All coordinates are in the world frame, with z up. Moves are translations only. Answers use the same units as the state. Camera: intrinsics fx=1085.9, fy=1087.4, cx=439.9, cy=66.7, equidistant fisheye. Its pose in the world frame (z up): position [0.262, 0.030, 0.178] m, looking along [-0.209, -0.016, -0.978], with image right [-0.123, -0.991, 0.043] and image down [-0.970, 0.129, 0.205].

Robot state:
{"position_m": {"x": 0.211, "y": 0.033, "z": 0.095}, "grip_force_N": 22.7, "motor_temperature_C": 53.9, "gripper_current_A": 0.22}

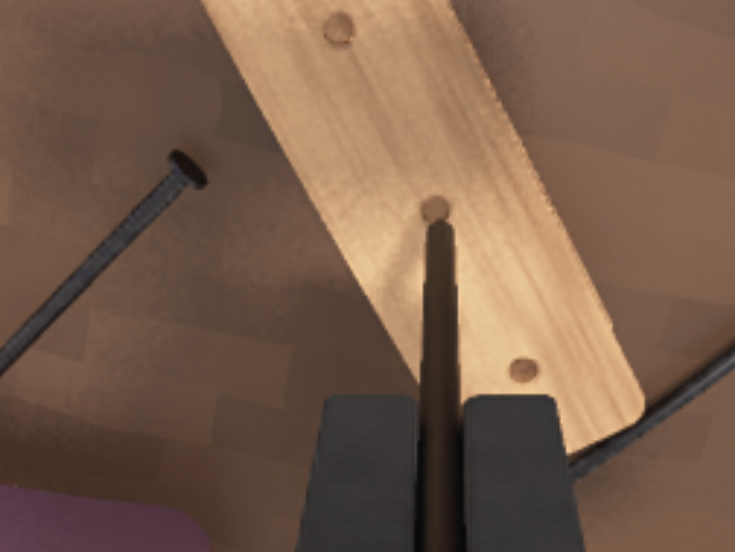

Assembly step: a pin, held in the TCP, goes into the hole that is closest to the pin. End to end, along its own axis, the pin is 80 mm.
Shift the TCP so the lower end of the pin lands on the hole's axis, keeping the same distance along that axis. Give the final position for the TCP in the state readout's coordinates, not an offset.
{"x": 0.208, "y": 0.034, "z": 0.095}
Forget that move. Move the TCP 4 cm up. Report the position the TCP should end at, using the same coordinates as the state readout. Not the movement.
{"x": 0.211, "y": 0.033, "z": 0.135}
